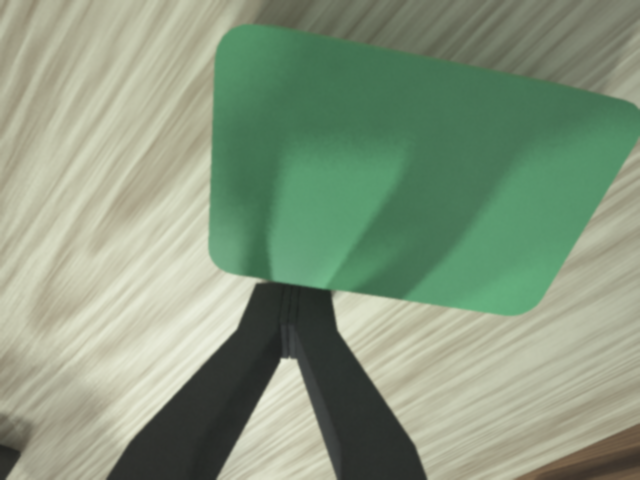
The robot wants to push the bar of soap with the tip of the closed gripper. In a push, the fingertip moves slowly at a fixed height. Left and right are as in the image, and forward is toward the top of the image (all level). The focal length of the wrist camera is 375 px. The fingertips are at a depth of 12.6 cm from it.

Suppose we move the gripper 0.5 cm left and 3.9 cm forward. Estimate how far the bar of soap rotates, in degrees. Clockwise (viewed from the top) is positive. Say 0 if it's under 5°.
23

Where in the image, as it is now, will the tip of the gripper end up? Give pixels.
[271, 191]
